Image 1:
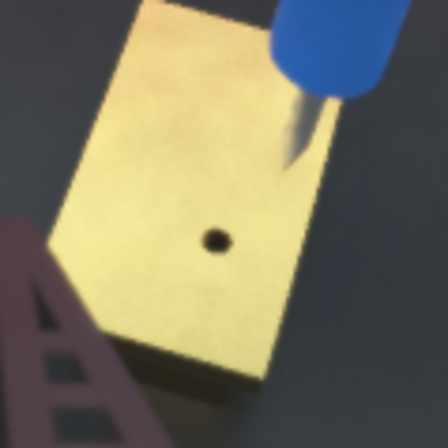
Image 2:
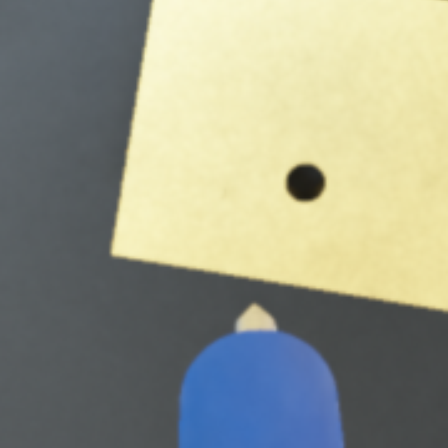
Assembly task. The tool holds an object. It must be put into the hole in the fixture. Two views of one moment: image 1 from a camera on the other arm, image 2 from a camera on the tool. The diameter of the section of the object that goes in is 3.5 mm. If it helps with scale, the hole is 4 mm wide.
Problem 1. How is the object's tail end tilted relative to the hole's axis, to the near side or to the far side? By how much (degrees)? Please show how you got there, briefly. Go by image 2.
If it were straight, the object would be seen about 19° from end-on
It's seen about 22° from end-on
Its tail end leans 22 - 19 = 3° to the far side, so its tip points to the near side
Final answer: Far side, 3°

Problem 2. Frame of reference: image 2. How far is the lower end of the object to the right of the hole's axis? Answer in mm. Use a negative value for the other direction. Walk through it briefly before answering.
Tip at [254, 307], hole at [305, 182]
Gap along the axis ≈ 22.8 mm
Pushed straight in, it lands at [249, 229]
Its miss has a component of 60.3 px left
Scale that way ≈ 10.49 px/mm
Offset = 60.3 / 10.49 = 5.7 mm
Final answer: -5.7

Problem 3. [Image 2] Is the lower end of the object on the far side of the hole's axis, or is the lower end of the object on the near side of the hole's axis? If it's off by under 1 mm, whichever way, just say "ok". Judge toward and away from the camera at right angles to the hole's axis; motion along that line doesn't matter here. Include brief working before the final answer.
Image 2: tip at [254, 307], hole at [305, 182]
Image 1: tip at [284, 168], hole at [216, 241]
Let g be the gap along the axis, d the offset away from image 2's camera, and s the offset to the right in image 2
s ≈ -5.7 mm
In image 2 it looks 9.9 mm out along the axis: 0.28 g + 0.96 d + 0.05 s = 9.9
In image 1 it looks 9.7 mm out along the axis: 0.59 g + 0.19 d + 0.79 s = 9.7
Solving: g = 22.8 mm, d = 4.0 mm
Final answer: Far side

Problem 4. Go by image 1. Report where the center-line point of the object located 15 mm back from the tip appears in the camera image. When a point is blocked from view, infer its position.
[315, 82]

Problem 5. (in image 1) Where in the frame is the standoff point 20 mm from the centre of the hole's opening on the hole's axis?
[242, 141]

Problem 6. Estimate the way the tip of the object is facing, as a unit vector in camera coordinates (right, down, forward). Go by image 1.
[-0.06, 0.63, 0.77]

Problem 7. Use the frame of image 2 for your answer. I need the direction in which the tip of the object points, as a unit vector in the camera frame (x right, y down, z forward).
[0.00, -0.42, 0.91]

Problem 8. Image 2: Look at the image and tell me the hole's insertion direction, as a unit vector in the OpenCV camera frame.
[0.00, -0.37, 0.93]

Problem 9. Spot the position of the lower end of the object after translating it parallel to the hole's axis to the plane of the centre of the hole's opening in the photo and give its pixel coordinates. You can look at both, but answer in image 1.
[250, 282]

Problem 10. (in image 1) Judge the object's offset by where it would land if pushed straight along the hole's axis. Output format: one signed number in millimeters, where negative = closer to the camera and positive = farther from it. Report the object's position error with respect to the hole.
-4.5

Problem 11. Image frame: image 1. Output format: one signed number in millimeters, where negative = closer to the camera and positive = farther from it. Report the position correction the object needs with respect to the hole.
4.5
